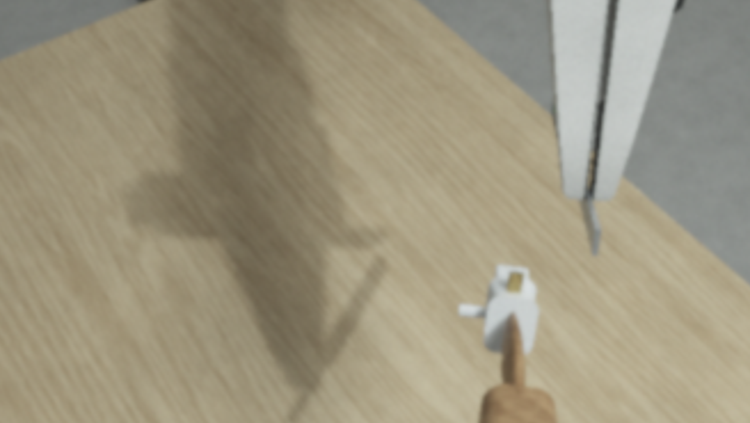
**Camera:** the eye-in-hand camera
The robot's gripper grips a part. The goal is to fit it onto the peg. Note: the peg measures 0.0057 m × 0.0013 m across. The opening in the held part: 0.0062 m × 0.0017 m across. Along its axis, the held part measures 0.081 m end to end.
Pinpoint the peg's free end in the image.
(596, 243)

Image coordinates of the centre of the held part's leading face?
(508, 290)

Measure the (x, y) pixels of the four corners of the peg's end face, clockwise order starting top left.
(595, 229), (601, 230), (597, 256), (591, 255)

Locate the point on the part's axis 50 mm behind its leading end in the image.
(515, 412)

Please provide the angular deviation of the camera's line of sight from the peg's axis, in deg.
21°

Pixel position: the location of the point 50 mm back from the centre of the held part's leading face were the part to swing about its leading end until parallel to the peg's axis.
(506, 413)

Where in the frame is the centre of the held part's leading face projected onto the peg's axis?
(596, 243)

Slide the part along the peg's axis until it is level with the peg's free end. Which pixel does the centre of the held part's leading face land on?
(508, 290)

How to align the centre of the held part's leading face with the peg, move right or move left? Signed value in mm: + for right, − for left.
20.0

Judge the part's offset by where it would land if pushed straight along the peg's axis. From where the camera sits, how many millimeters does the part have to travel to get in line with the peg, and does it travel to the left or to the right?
20.0 mm, to the right

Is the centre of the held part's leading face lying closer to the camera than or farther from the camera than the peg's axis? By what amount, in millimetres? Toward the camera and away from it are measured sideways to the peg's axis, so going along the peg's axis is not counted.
Farther, 8.1 mm

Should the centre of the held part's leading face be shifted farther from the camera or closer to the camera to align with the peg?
Closer

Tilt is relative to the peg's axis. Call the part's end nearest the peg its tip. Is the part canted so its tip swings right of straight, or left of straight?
Left

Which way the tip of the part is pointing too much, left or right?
It points too much to the left.
